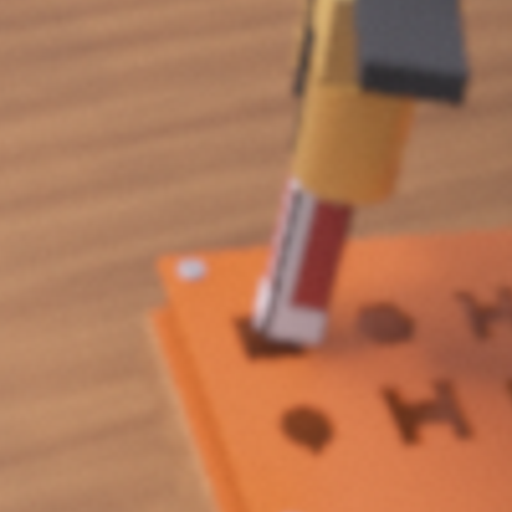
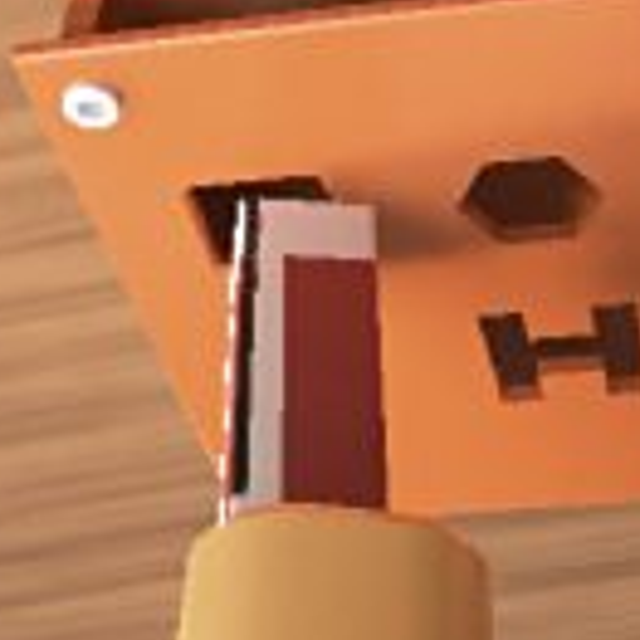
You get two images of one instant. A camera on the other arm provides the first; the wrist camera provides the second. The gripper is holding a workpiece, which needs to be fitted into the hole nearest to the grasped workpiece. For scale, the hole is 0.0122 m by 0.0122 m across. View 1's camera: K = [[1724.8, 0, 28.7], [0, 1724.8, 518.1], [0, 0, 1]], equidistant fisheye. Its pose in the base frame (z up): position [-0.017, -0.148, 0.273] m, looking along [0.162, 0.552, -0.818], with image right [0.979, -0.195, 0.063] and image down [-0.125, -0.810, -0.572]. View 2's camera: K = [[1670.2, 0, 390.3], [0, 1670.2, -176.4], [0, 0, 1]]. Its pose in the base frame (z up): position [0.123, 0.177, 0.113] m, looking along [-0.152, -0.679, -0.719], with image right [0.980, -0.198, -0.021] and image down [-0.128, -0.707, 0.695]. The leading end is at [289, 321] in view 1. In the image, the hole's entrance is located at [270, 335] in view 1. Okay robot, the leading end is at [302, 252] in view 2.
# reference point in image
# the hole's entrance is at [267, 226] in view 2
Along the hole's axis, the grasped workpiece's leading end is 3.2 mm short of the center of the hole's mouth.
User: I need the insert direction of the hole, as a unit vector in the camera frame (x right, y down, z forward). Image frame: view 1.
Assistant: [-0.05, 0.64, 0.77]
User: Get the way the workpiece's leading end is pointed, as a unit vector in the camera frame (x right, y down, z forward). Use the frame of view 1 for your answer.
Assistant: [-0.13, 0.76, 0.63]
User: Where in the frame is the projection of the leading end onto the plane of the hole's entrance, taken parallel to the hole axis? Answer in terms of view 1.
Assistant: [287, 333]
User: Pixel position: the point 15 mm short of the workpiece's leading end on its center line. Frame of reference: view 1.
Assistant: [306, 254]
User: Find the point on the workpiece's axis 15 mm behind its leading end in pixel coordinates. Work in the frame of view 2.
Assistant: [301, 383]
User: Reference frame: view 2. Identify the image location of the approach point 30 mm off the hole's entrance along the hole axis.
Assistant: [231, 548]
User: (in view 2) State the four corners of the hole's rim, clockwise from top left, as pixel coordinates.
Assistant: [184, 190], [318, 177], [348, 261], [220, 272]
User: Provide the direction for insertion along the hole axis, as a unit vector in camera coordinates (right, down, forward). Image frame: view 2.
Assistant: [0.04, -0.64, 0.77]
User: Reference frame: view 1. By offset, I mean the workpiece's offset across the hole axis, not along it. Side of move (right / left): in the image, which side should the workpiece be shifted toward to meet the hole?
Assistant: Left
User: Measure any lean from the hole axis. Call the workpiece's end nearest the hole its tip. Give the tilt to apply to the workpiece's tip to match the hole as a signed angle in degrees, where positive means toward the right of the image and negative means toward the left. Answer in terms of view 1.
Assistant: +1.9°
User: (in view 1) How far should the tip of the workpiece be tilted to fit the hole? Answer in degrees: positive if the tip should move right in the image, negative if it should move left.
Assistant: +1.9°
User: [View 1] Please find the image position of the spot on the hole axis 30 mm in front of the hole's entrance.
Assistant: [294, 215]
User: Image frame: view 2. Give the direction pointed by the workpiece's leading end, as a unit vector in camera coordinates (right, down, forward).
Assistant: [-0.04, -0.48, 0.87]
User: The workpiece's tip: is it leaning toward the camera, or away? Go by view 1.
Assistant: toward
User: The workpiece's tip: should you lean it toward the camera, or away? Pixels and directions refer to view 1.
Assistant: away
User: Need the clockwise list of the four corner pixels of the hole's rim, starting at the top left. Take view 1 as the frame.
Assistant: [230, 316], [290, 310], [309, 354], [248, 361]
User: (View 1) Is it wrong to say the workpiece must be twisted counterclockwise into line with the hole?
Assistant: No
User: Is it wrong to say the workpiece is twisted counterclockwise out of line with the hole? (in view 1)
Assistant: Yes
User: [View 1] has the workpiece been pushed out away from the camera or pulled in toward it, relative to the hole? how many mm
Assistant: pushed out away from the camera, 1.5 mm
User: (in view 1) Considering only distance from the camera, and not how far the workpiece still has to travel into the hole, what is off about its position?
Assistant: It is too far from the camera
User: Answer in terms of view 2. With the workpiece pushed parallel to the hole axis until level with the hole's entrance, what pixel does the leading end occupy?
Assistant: [304, 223]
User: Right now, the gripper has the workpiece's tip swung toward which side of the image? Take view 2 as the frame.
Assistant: Left
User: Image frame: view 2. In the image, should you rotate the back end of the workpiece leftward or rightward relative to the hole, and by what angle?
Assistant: Leftward, 3.5°
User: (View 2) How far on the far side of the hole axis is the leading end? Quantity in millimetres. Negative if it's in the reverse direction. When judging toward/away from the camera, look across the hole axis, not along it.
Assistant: -1.0
